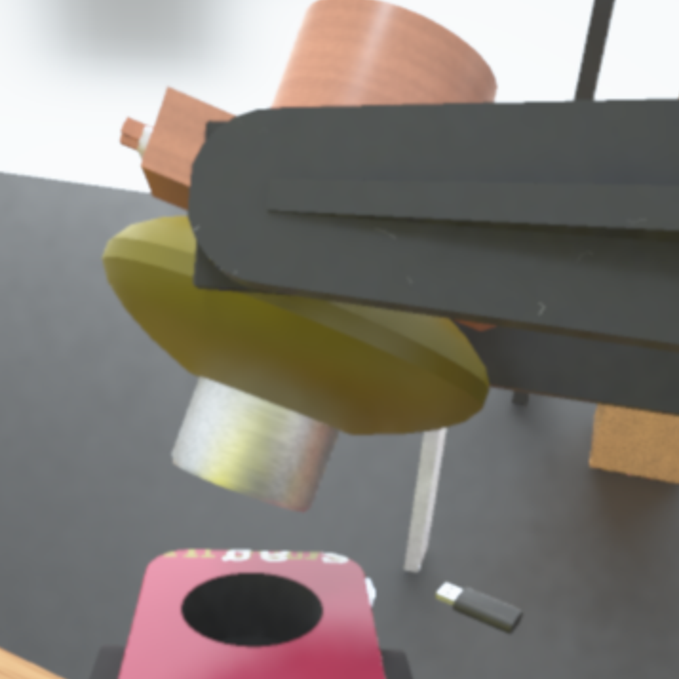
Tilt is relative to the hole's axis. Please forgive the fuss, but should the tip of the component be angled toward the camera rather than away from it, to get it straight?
No
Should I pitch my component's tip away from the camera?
Yes.
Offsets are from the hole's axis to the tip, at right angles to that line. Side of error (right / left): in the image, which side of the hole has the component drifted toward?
Left
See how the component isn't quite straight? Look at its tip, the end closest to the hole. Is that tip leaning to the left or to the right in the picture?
Left
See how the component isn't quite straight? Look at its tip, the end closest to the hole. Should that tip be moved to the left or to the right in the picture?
Right
